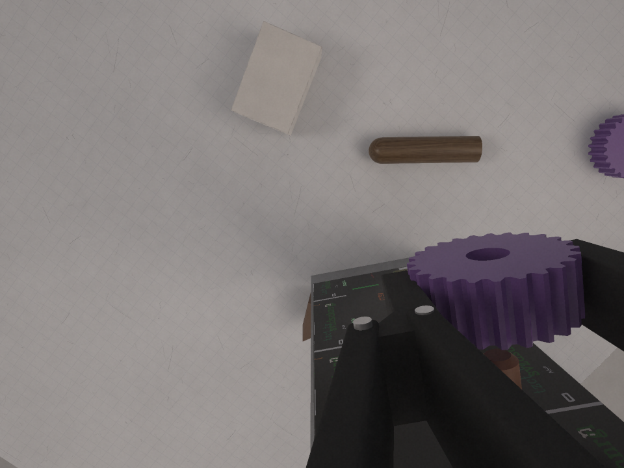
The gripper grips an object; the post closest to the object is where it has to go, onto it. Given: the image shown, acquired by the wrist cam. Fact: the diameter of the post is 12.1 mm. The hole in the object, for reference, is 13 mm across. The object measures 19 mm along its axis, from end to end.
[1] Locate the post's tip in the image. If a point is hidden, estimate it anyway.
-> [497, 354]
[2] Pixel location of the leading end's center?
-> [494, 311]
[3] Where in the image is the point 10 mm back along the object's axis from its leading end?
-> [490, 282]
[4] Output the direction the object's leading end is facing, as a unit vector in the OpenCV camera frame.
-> [0.19, 0.96, 0.20]
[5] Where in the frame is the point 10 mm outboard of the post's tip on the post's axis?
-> [494, 325]
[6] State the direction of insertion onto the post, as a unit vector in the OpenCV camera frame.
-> [0.19, 0.96, 0.19]
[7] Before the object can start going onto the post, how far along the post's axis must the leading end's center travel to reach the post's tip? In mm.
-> 13.3 mm
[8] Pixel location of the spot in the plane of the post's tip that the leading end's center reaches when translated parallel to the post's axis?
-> [498, 349]
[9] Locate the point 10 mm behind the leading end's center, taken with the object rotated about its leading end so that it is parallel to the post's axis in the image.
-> [490, 282]
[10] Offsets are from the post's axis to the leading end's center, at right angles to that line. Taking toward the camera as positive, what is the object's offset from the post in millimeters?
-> -3.4 mm
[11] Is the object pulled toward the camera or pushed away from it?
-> pushed
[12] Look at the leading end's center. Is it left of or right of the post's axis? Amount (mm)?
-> 0.5 mm right
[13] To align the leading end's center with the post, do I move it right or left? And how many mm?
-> 0.5 mm left
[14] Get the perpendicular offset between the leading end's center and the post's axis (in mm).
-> 3.5
